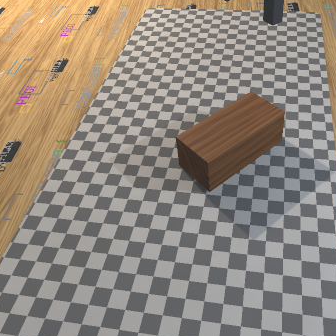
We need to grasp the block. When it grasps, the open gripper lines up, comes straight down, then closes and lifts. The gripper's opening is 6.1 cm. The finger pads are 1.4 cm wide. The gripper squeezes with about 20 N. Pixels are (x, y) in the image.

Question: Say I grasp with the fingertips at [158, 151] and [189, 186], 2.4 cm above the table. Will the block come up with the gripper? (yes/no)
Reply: no
